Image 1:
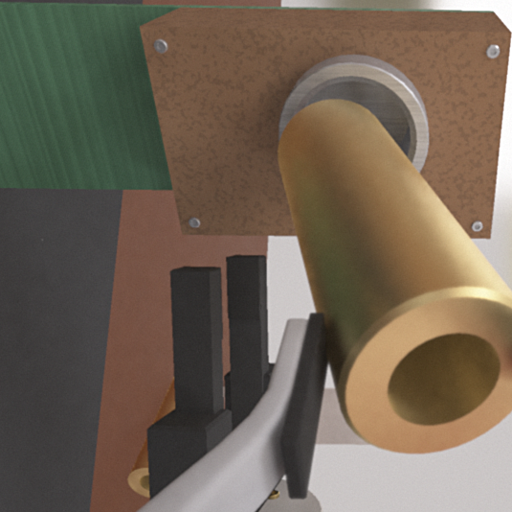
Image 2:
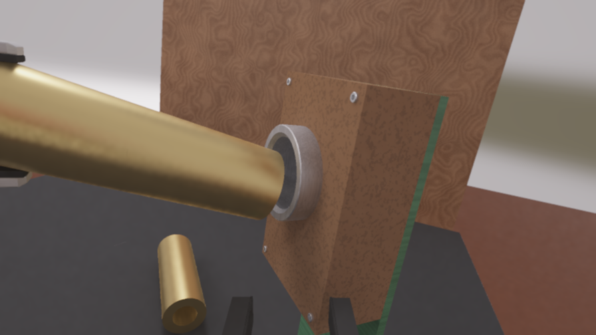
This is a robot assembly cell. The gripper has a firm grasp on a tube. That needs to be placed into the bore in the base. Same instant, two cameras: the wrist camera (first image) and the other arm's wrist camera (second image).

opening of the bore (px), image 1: [353, 140]
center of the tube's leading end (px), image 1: [334, 154]
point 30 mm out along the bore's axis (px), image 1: [345, 179]
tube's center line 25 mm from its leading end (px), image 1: [350, 187]
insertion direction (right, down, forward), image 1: [0.00, -0.52, 0.86]
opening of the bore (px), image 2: [278, 172]
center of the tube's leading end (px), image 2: [265, 184]
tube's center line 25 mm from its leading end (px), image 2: [215, 171]
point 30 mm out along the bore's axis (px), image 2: [216, 172]
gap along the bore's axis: 7 mm
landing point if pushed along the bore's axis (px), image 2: [278, 184]
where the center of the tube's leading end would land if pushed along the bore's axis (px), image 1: [336, 146]
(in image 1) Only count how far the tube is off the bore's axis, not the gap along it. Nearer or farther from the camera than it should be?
farther
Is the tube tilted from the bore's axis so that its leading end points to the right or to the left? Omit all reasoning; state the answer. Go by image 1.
left
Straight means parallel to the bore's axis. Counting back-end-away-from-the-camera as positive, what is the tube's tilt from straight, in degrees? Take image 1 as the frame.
-5 degrees
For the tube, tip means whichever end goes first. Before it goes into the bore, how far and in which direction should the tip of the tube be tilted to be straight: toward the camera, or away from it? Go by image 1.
5° toward the camera
